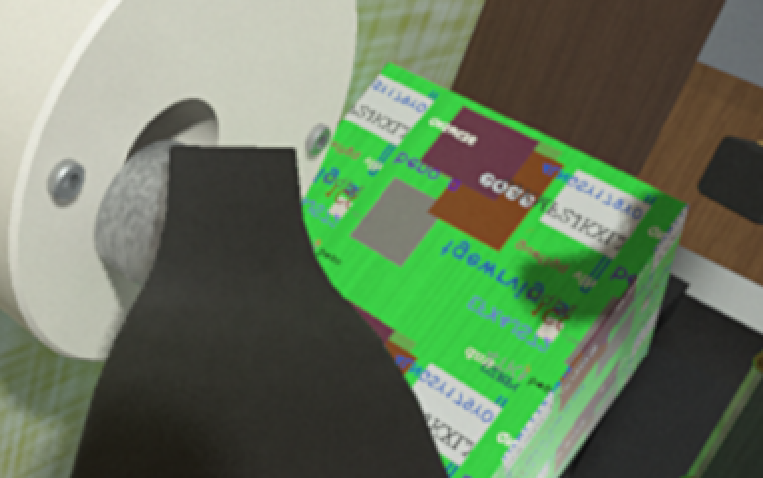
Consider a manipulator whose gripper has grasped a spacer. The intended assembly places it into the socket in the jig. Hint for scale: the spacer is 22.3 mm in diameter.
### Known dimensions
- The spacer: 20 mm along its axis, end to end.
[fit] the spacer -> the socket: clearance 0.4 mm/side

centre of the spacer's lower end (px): [149, 205]
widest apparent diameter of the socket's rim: 146 px
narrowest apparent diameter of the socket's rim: 80 px
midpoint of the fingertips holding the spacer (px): [229, 232]
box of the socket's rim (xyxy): [117, 98, 218, 229]
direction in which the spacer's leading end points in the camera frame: [-0.69, -0.48, 0.54]
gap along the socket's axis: 1.0 mm
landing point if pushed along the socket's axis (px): [144, 202]

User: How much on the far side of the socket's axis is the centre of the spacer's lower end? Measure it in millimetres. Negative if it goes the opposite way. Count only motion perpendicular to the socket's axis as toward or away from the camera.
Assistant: -0.5

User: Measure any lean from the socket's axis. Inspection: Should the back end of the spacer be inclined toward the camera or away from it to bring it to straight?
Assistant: The back end should be inclined 4° away from the camera.

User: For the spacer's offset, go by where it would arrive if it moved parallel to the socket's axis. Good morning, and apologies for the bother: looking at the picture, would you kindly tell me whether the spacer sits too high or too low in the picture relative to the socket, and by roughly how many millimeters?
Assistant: Too low, by 7.1 mm
